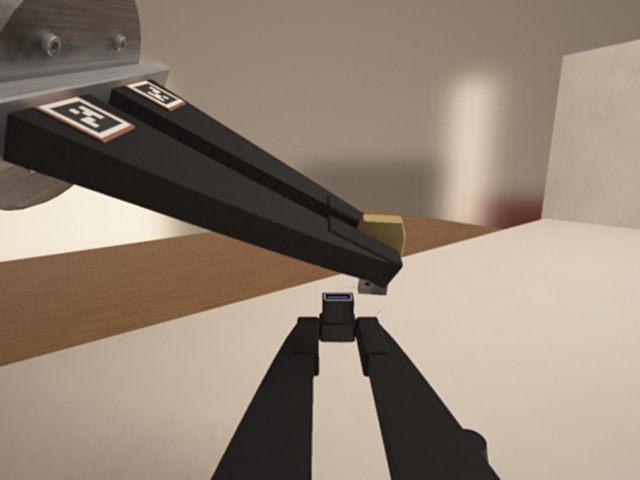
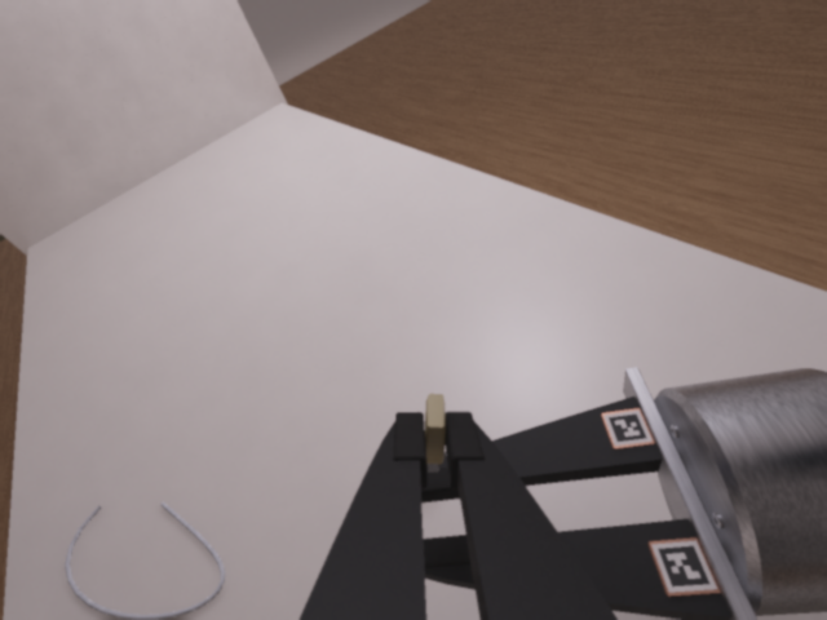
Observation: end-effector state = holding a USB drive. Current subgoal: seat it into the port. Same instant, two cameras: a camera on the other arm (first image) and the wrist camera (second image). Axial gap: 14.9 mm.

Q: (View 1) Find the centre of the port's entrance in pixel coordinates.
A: (337, 296)

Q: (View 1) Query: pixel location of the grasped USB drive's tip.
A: (371, 291)

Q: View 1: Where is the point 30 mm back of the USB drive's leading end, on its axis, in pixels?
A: (381, 230)

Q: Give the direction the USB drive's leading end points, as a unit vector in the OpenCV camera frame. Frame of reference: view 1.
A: [-0.03, 0.86, 0.50]

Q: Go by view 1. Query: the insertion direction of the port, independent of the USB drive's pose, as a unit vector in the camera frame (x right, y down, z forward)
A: [0.01, 0.91, 0.41]

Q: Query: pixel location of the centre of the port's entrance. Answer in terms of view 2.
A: (393, 506)

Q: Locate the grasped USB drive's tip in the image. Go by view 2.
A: (432, 458)

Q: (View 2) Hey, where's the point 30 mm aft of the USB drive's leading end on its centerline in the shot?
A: (435, 417)

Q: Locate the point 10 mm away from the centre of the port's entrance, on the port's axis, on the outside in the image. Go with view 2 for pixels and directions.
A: (390, 497)

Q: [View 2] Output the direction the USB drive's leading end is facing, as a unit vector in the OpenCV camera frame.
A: [0.01, 0.74, 0.67]

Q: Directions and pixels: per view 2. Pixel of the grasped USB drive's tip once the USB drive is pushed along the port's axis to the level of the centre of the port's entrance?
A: (435, 474)

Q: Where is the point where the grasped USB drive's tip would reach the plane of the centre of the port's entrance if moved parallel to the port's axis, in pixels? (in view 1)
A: (369, 320)

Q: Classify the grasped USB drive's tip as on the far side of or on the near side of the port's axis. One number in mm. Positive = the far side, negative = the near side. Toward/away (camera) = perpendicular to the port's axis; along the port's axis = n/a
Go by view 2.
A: +8.8

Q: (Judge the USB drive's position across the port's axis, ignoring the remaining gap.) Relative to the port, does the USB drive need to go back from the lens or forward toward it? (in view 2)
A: Forward toward the lens, 8.8 mm.

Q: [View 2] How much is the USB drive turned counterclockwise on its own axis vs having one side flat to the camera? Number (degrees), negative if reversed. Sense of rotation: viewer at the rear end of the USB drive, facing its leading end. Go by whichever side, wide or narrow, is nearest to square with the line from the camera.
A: +3

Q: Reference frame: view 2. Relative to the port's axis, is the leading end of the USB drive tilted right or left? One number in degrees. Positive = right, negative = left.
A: -6

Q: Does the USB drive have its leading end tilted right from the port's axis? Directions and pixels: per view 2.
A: No
